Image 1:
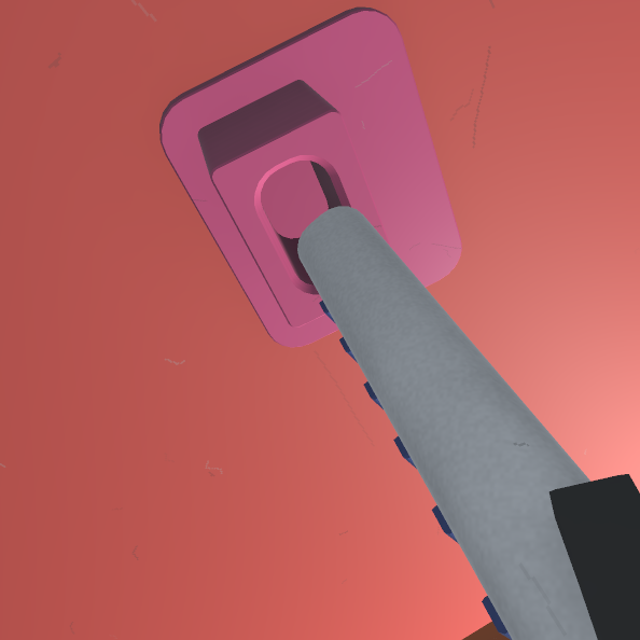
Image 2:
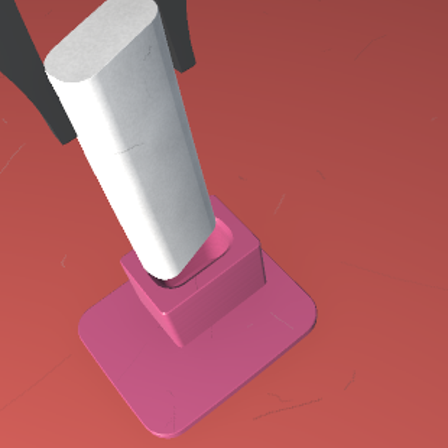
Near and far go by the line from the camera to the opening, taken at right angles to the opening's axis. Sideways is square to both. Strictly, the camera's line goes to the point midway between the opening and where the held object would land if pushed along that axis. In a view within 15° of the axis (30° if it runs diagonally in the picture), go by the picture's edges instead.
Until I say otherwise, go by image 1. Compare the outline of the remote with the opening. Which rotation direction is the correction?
Clockwise
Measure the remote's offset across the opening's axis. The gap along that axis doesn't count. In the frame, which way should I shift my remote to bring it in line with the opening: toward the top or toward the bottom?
top
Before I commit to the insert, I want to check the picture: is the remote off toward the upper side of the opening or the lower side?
It's off toward the lower side in the picture.
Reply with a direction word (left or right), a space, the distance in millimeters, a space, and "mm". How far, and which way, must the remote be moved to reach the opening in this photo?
left 5.3 mm
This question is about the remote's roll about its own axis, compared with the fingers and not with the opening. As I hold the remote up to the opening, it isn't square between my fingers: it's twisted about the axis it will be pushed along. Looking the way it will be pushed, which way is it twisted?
Counterclockwise
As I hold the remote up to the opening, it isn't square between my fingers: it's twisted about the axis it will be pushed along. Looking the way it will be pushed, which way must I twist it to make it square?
Clockwise
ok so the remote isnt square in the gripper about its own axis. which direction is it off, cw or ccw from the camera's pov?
ccw
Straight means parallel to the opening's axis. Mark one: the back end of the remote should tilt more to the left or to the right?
left
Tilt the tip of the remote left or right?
Right
